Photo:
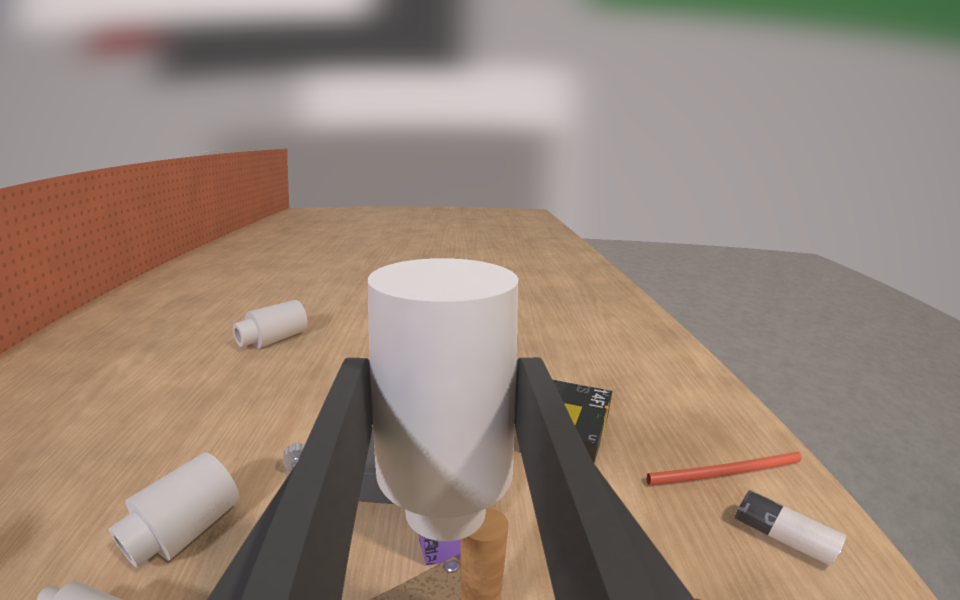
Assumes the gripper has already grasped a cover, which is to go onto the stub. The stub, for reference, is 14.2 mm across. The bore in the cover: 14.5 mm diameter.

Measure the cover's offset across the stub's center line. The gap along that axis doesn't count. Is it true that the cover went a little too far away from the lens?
No
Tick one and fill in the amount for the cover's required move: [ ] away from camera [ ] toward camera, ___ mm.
Away from camera, 1.4 mm
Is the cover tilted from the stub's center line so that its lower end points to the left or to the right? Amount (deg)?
0°
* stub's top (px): (484, 523)
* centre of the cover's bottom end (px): (445, 512)
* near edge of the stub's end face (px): (485, 541)
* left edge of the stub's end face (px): (460, 523)
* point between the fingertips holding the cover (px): (443, 381)
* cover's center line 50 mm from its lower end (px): (443, 358)
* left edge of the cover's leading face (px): (405, 511)
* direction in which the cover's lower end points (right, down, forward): [-0.03, 0.94, 0.33]
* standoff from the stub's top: 5.9 mm
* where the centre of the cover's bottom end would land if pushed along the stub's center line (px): (445, 526)
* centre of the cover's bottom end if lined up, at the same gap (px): (485, 510)
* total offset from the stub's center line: 11.5 mm
